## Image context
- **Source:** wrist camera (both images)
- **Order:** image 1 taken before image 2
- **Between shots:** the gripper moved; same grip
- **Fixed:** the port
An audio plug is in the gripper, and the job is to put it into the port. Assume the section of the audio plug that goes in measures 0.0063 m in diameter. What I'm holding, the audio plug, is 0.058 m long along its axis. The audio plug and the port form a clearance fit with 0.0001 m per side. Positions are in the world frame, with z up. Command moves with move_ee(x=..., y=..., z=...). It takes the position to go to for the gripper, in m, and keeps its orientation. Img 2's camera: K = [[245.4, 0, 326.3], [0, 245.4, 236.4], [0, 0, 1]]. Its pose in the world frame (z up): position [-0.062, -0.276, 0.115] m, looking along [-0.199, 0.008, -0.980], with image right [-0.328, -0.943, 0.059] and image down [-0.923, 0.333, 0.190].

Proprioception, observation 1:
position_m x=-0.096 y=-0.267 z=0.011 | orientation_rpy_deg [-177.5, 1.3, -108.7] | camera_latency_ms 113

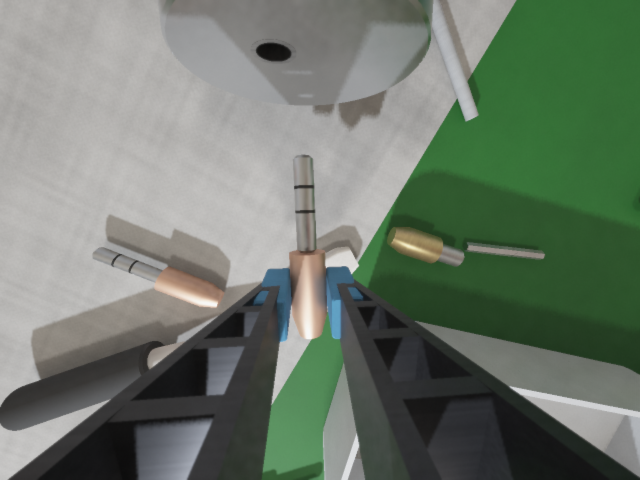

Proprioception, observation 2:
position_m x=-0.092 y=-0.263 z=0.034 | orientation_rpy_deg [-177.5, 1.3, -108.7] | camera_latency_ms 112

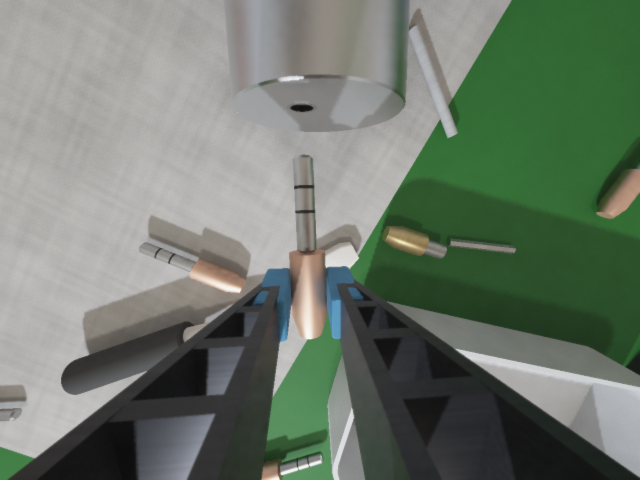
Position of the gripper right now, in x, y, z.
x=-0.092 y=-0.263 z=0.034
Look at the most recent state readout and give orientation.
[-177.5, 1.3, -108.7]
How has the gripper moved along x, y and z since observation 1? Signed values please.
x=0.004 y=0.004 z=0.023
